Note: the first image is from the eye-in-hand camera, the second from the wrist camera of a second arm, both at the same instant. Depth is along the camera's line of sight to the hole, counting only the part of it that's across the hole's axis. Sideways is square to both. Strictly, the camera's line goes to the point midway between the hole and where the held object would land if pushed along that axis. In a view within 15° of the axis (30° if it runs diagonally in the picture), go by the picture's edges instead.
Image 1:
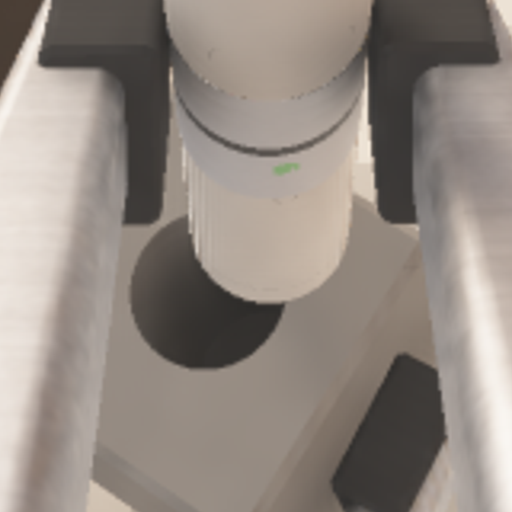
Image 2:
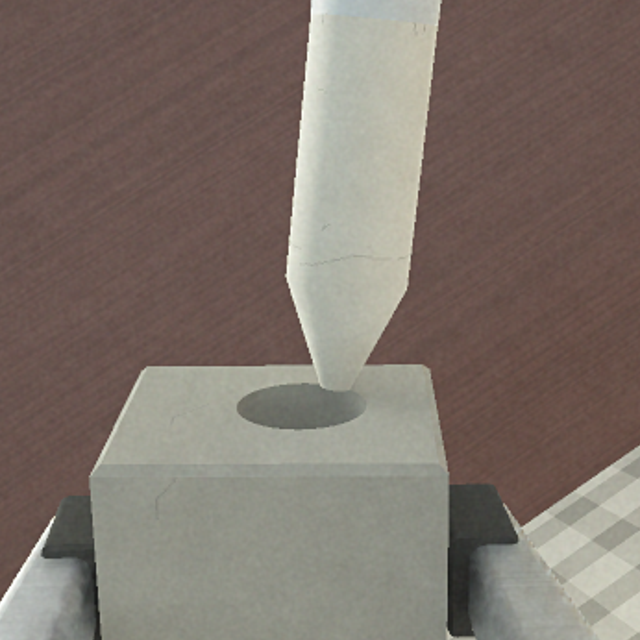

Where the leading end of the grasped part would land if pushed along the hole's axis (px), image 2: (335, 390)
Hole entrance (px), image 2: (301, 405)
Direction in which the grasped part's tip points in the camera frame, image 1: [0.00, 0.51, 0.86]
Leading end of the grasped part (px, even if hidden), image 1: (270, 263)
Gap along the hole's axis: 0.4 mm
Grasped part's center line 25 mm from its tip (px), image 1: (269, 177)
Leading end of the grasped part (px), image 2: (335, 387)
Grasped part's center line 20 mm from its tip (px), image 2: (353, 216)
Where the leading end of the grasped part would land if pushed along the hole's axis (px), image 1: (270, 264)
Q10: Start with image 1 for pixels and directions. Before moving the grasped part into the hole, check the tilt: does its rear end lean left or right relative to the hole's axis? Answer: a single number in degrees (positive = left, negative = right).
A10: -7.2
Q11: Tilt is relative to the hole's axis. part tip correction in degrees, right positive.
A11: 7.2
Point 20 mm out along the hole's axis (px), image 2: (297, 231)
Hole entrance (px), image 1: (208, 288)
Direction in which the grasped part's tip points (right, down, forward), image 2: [-0.10, 0.97, 0.21]
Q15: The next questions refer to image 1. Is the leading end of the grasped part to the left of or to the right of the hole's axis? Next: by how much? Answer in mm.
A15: 6.0 mm right
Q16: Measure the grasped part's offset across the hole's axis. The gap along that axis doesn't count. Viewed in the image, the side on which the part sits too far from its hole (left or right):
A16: Right
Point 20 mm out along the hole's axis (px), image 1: (168, 226)
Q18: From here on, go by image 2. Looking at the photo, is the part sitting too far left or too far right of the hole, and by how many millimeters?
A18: Too far right, 3.9 mm
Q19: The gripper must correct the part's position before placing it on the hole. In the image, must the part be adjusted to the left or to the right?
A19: To the left
